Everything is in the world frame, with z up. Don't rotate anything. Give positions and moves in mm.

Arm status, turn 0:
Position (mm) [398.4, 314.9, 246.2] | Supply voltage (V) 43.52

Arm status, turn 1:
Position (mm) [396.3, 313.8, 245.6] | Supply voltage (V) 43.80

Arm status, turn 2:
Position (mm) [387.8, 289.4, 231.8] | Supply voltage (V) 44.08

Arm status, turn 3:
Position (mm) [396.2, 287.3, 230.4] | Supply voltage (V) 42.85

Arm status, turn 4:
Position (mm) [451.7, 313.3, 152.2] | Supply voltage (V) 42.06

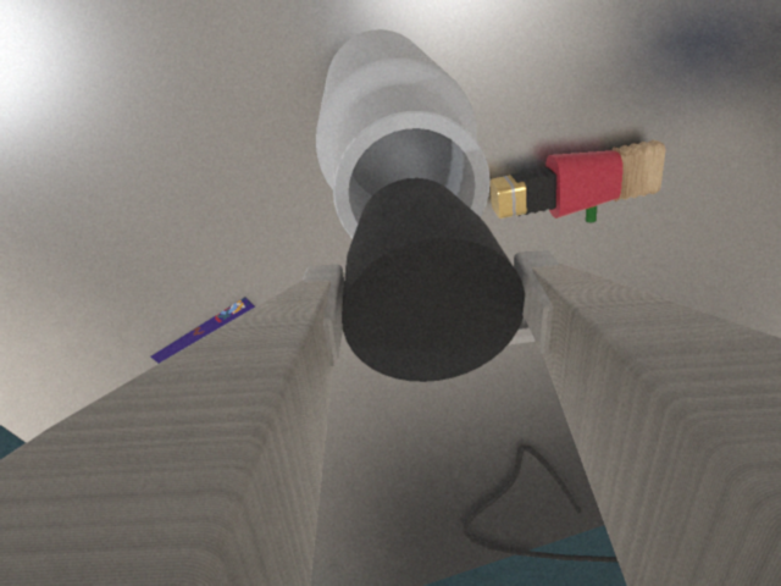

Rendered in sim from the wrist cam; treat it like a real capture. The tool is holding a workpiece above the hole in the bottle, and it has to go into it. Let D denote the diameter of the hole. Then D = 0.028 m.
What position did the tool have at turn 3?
[396.2, 287.3, 230.4]

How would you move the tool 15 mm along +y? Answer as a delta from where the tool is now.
[0.0, 15.0, 0.0]

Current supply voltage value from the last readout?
42.06 V
